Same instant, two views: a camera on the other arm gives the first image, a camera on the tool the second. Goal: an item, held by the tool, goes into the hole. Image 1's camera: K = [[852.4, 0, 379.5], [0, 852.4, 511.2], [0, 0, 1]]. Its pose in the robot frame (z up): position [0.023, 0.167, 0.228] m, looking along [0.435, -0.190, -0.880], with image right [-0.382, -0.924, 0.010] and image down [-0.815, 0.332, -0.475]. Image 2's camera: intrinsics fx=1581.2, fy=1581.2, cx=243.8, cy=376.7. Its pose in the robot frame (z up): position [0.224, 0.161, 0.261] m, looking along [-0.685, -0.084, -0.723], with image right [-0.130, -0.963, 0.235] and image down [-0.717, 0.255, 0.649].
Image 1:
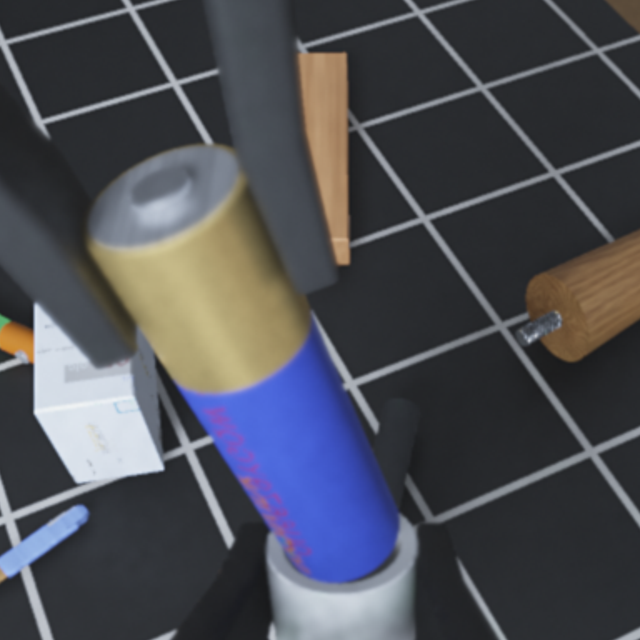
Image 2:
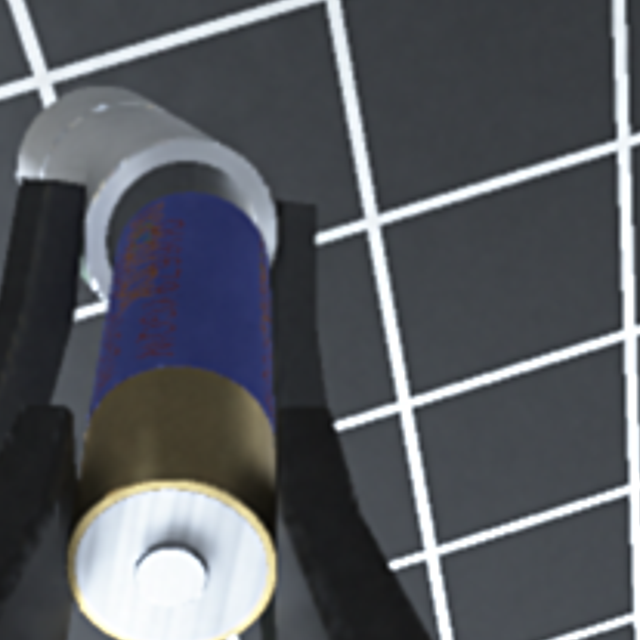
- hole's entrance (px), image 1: (342, 542)
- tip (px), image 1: (344, 533)
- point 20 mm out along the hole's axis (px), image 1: (338, 453)
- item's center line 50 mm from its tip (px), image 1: (232, 324)
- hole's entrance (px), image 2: (182, 238)
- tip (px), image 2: (192, 261)
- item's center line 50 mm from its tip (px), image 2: (178, 459)
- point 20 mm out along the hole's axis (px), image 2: (224, 274)
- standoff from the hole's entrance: 4.1 mm
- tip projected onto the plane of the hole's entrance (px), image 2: (184, 254)
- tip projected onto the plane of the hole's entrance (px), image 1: (344, 550)

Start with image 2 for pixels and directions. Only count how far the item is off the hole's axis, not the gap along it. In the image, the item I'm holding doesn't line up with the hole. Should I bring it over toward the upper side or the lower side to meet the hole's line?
upper

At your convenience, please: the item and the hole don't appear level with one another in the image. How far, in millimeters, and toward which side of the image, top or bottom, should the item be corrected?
Toward the top, 2.3 mm

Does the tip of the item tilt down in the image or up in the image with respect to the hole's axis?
up
